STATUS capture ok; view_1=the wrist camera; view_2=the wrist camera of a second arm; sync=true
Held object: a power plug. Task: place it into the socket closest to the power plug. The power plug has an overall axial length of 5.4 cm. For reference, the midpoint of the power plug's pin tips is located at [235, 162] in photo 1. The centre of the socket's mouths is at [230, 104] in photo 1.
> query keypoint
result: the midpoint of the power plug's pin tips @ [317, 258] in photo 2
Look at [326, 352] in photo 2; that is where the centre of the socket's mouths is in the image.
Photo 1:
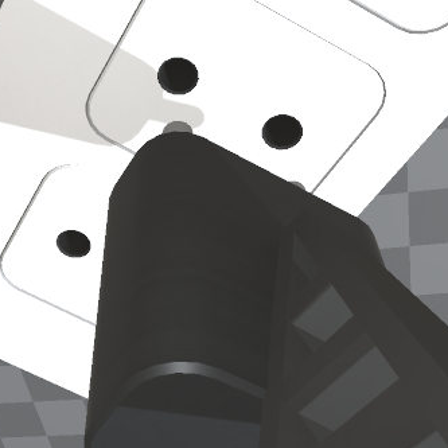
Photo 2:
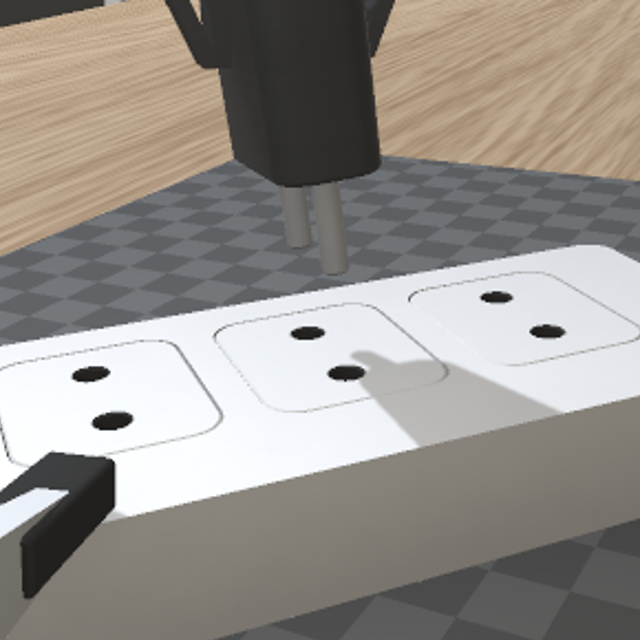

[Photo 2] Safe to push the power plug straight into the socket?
Not yet. Tilt the power plug's tail end 4 deg to the right and 3 deg toward the viewer, pivoting on its tip. Shift the power plug 1.2 mm toward the viewer. Then slide it straight in.
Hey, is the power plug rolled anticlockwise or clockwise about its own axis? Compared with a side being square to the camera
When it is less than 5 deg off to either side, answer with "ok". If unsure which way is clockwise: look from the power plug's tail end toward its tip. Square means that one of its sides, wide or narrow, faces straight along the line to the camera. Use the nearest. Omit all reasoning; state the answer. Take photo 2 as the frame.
Anticlockwise
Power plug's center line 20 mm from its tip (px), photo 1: [245, 247]
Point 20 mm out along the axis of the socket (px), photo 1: [226, 173]
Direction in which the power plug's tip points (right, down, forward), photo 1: [0.05, -0.58, 0.81]
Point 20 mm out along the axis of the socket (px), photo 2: [319, 238]
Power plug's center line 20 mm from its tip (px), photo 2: [299, 132]
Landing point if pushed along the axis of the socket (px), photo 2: [323, 349]
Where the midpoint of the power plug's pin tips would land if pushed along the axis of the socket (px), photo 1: [237, 108]
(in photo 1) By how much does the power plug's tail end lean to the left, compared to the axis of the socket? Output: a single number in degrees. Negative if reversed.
-5
